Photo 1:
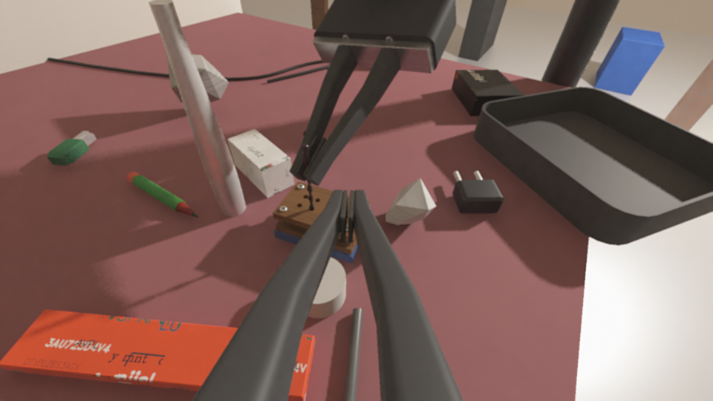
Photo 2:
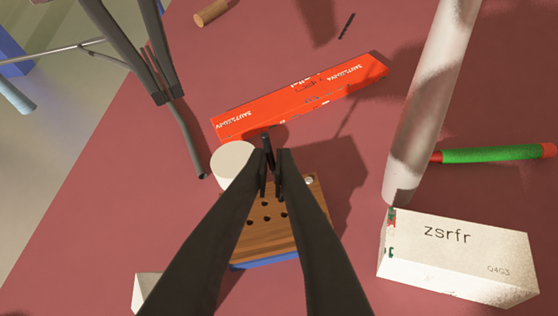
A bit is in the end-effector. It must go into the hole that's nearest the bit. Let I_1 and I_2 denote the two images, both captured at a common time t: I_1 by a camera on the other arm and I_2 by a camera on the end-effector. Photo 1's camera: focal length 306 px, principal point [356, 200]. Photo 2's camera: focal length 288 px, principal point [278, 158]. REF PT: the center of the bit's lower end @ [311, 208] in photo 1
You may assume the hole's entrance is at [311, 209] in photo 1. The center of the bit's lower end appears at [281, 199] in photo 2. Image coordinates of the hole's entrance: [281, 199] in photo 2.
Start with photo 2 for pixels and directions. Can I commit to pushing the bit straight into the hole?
Yes. It's lined up and straight, so guide it straight in.

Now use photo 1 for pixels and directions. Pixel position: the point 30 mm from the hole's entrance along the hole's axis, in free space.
[308, 176]

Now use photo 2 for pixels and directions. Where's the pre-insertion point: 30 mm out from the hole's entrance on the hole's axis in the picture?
[273, 167]

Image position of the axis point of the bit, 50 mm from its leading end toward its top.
[265, 140]

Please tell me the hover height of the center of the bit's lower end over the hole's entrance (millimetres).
0.2 mm

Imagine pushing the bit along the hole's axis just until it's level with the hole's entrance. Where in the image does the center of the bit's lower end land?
[281, 199]

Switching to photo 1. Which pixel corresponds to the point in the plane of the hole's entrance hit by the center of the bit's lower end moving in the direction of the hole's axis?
[311, 208]
